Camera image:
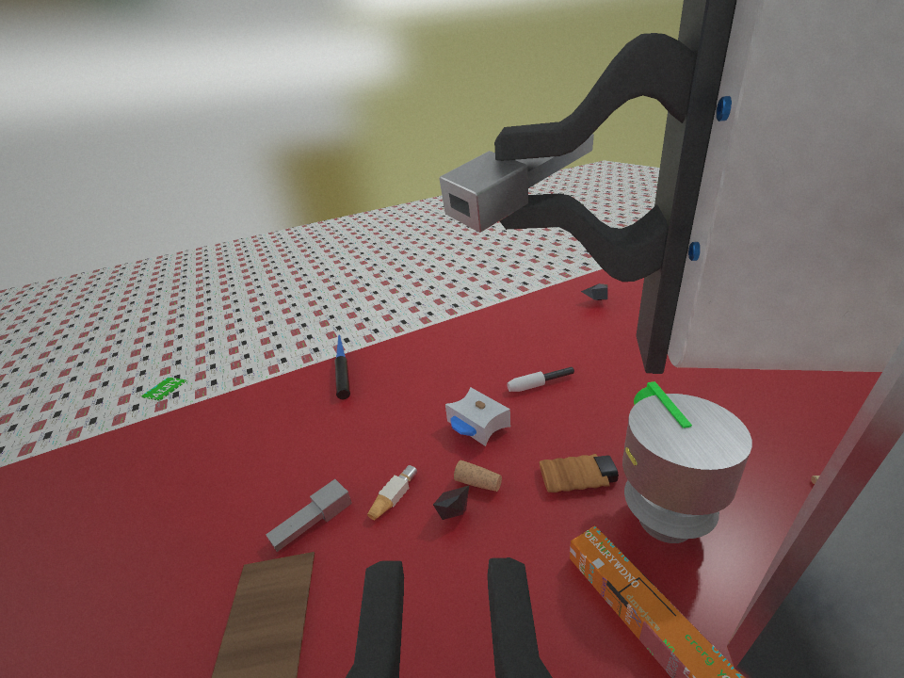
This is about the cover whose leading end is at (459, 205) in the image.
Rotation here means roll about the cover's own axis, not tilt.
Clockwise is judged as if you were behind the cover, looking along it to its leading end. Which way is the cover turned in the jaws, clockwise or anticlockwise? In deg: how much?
9° anticlockwise

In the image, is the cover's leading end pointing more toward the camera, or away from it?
toward
